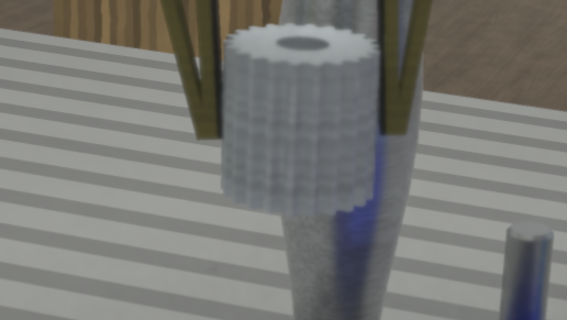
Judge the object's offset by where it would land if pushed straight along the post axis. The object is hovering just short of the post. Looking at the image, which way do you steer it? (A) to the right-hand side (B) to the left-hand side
A

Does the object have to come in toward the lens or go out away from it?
out
